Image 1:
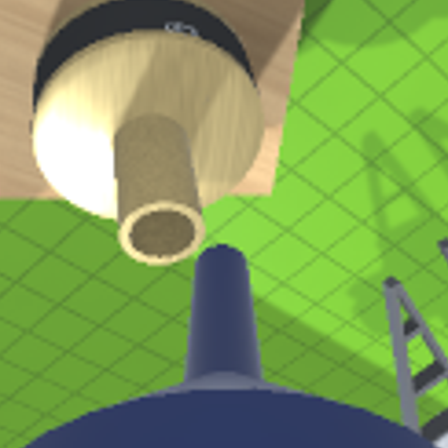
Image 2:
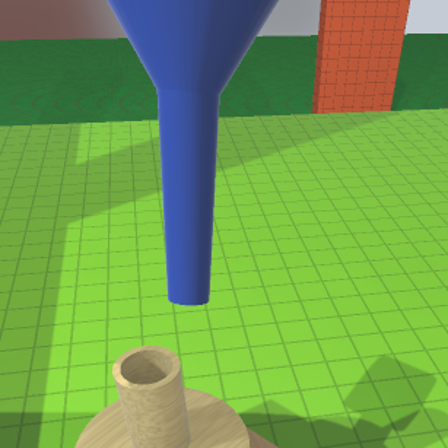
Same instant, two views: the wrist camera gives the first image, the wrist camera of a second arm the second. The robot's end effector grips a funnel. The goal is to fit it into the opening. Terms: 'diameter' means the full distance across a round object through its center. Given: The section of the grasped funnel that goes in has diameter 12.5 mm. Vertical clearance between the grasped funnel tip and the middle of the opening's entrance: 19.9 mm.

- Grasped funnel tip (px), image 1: (221, 267)
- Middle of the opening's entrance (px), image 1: (162, 234)
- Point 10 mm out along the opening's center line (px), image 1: (167, 268)
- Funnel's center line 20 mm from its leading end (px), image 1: (222, 325)
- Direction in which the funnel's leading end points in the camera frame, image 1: [0.01, -0.37, 0.93]
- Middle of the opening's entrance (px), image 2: (146, 366)
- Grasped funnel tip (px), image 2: (188, 299)
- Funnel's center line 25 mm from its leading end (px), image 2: (188, 186)
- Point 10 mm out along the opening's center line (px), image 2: (140, 336)
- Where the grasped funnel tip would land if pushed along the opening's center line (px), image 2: (195, 362)
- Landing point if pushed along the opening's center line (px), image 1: (207, 198)
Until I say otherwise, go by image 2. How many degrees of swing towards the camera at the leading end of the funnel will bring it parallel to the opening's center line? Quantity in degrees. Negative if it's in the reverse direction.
-17
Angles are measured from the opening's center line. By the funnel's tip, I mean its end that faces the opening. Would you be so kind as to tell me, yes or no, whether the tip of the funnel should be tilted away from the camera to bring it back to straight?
Yes
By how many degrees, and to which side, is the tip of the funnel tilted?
7° to the left
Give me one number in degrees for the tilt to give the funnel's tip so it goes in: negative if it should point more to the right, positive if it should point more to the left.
-7°
